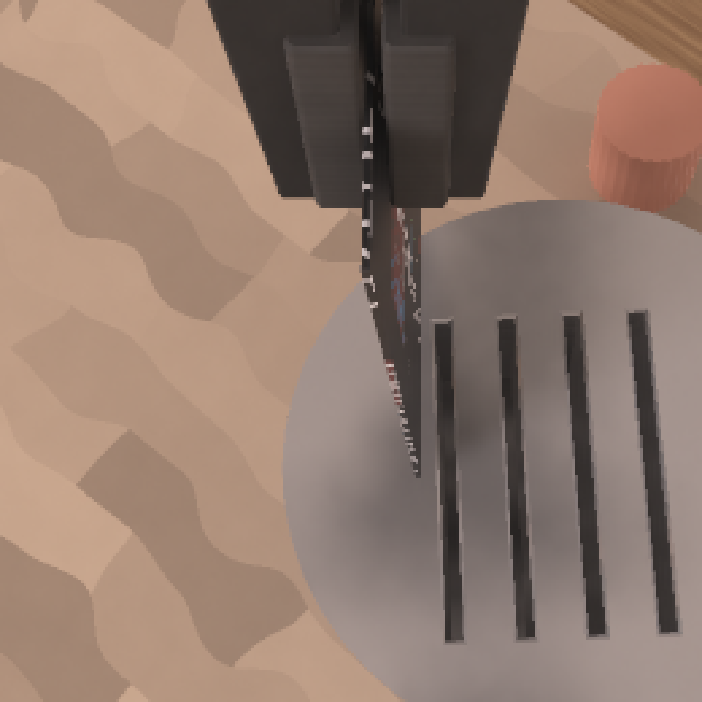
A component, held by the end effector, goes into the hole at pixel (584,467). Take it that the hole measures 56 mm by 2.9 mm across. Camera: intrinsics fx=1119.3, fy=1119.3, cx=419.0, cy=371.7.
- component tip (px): (418, 328)
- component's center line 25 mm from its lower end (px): (409, 271)
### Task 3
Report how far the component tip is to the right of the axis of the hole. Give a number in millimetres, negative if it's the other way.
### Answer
-29.4
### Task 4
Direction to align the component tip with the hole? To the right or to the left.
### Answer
right
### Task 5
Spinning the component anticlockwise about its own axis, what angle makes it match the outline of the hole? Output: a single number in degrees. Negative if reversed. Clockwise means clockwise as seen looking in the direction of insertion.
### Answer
2
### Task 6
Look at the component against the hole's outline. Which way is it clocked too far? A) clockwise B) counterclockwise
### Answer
A
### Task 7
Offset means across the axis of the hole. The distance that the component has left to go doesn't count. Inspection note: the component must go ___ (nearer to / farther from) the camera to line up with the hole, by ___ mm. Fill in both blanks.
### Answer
Nearer to, 23.5 mm
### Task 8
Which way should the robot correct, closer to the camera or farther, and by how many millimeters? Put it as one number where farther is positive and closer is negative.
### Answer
-23.5 mm
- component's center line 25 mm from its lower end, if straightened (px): (409, 271)
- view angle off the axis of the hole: 15°
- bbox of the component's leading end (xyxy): [415, 198, 421, 469]
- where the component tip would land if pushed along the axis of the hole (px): (419, 333)
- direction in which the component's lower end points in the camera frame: [0.06, 0.32, 0.95]
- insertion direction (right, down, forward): [0.06, 0.32, 0.95]
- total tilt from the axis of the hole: 0°
